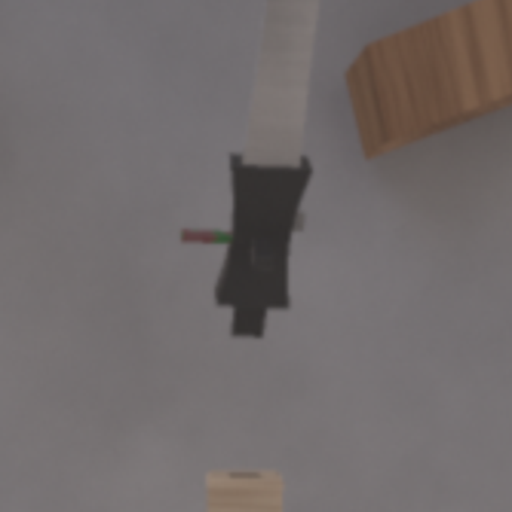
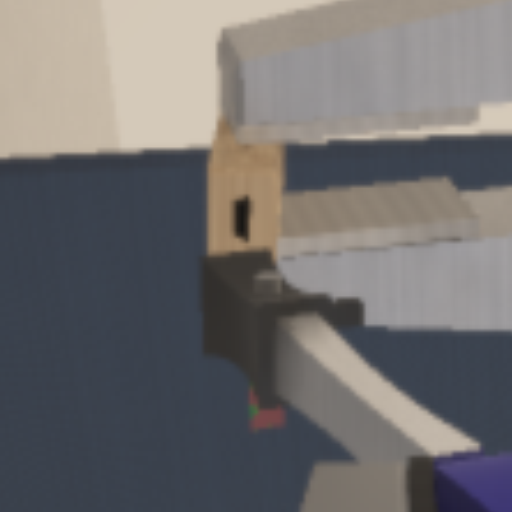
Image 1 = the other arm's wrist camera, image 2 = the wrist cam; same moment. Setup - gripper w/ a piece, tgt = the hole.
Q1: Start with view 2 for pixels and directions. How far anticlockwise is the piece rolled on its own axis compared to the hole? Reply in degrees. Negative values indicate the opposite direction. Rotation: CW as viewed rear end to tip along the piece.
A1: 2
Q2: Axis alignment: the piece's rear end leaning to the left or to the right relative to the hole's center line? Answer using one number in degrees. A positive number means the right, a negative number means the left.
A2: 20
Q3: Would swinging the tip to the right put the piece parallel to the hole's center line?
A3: yes
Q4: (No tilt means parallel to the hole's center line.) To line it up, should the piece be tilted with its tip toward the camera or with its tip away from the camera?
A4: Tilt it 7° with its tip toward the camera.
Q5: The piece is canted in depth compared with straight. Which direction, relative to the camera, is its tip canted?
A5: Away from the camera
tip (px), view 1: (246, 335)
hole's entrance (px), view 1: (244, 475)
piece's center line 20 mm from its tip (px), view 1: (270, 155)
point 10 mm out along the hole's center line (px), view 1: (247, 395)
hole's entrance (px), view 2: (241, 218)
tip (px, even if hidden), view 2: (220, 286)
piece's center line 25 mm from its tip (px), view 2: (320, 374)
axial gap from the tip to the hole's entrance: 17.1 mm
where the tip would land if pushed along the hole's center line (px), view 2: (230, 222)
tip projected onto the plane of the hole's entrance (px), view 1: (240, 473)
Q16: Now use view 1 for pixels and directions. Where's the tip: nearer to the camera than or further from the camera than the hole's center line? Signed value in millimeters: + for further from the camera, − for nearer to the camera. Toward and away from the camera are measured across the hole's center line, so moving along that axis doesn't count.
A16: 1.0
